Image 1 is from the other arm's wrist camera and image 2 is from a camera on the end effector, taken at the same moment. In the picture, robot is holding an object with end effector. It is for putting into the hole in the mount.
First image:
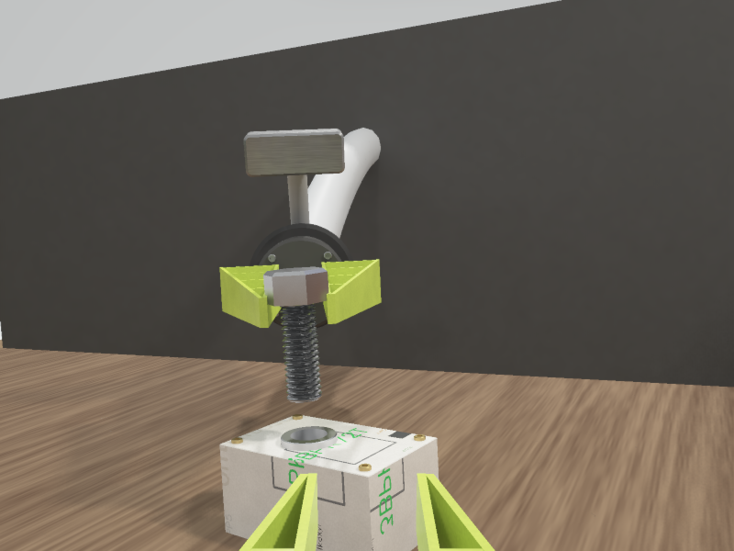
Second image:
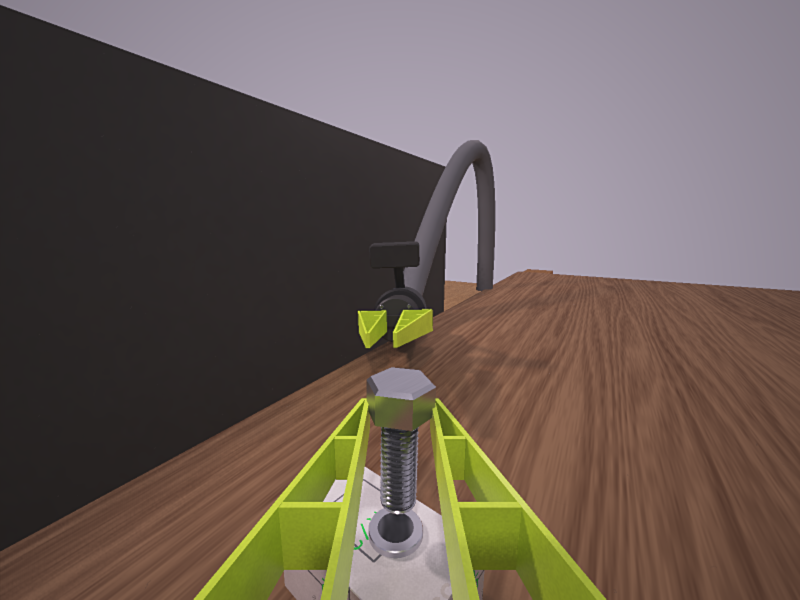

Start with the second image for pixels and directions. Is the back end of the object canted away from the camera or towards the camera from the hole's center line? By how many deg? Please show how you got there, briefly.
If it were straight, the object would be seen about 47° from end-on
It's seen about 47° from end-on
Its back end leans 47 - 47 = 0°
=> 0 degrees

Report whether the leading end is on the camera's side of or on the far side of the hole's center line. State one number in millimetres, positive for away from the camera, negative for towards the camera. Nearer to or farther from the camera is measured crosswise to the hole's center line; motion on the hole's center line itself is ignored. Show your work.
The second image: leading end at [398, 500], hole at [395, 526]
The first image: leading end at [304, 398], hole at [308, 434]
Let g be the gap along the axis, d the offset away from the second image's camera, and s the offset to the right in the second image
s ≈ 1.0 mm
In the second image it looks 9.5 mm out along the axis: 0.7 g + 0.72 d = 9.5
In the first image it looks 15.9 mm out along the axis: 0.95 g - 0.3 d = 15.9
Solving: g = 16.0 mm, d = -2.4 mm
=> -2.4
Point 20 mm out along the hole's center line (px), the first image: [306, 390]
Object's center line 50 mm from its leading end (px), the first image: [296, 286]
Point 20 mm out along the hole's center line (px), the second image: [395, 489]
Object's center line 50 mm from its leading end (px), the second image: [400, 396]
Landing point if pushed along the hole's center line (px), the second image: [398, 530]
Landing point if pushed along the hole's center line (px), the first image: [306, 433]

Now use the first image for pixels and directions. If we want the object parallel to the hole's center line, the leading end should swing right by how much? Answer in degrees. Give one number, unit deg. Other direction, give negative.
-1

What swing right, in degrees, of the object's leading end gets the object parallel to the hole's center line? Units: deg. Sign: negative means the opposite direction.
-1
